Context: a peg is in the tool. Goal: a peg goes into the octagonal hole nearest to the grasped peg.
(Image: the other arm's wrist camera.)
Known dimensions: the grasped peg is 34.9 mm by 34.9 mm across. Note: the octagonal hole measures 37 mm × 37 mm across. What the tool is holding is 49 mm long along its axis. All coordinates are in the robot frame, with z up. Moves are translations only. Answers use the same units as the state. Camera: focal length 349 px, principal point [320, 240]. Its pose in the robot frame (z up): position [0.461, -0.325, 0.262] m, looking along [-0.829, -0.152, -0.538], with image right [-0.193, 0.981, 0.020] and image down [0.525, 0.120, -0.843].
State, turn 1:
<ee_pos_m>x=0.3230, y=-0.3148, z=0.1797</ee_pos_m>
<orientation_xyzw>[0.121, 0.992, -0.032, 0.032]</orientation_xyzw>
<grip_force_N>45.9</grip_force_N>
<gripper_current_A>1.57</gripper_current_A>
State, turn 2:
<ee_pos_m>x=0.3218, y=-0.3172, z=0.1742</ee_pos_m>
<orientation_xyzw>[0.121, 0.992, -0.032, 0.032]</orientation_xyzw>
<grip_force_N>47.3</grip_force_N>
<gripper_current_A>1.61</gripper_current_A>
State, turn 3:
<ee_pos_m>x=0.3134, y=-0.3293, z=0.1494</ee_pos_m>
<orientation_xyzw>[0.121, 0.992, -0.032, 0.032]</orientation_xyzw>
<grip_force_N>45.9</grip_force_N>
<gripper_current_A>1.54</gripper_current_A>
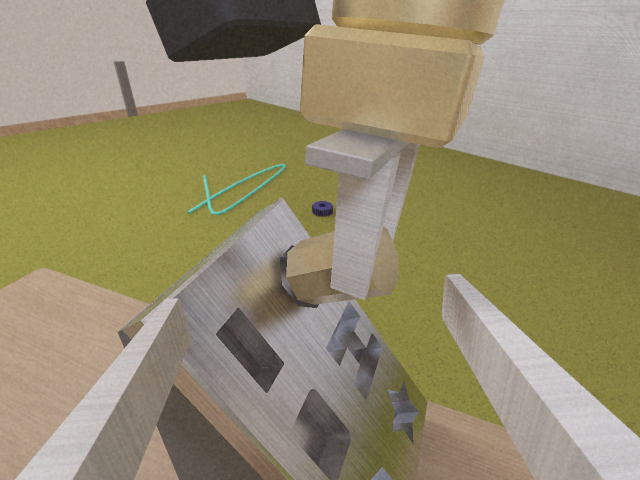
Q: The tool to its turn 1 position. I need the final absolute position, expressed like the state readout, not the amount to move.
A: x=0.3230, y=-0.3148, z=0.1797
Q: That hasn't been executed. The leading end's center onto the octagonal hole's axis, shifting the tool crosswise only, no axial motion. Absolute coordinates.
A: x=0.3126, y=-0.3280, z=0.1480
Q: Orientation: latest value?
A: [0.121, 0.992, -0.032, 0.032]
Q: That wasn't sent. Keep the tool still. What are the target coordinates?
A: x=0.3134, y=-0.3293, z=0.1494
